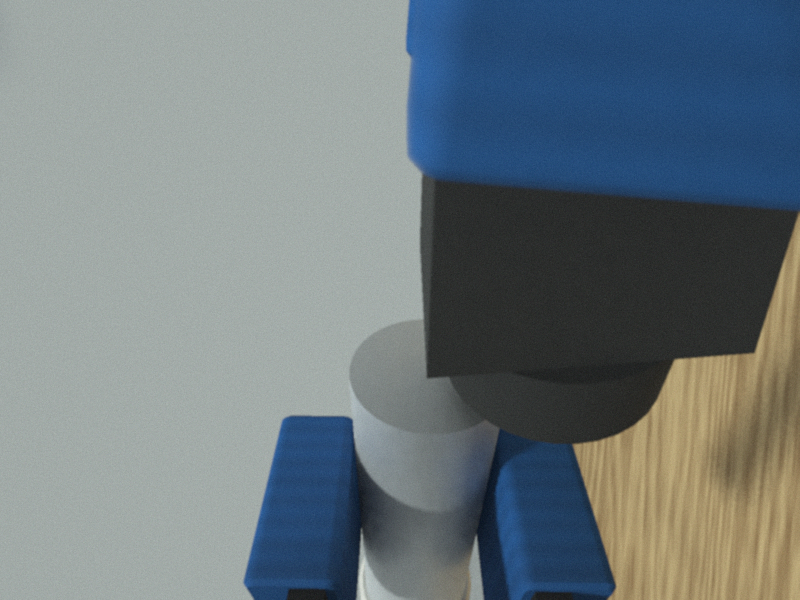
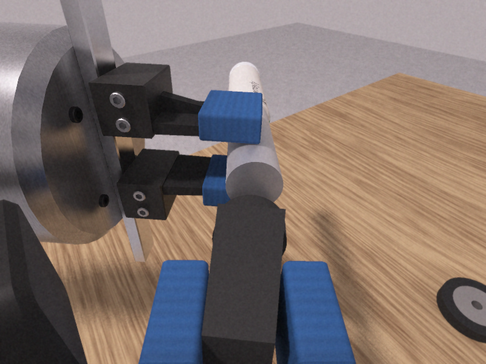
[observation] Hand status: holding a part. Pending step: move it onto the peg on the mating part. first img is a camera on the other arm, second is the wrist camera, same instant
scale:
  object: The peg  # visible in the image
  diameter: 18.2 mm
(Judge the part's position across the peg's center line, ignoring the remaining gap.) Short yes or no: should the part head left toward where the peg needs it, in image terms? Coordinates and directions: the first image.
Yes

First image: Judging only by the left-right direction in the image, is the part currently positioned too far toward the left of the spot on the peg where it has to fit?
No

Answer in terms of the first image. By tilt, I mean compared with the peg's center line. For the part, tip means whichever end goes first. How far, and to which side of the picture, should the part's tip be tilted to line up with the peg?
6° to the left

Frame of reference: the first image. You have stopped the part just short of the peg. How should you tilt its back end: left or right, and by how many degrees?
Right, 6°

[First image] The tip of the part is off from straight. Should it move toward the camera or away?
toward

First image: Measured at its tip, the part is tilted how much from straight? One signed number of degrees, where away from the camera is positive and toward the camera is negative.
+8°

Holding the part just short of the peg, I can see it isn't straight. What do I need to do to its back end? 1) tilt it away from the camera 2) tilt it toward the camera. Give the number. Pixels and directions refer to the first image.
1
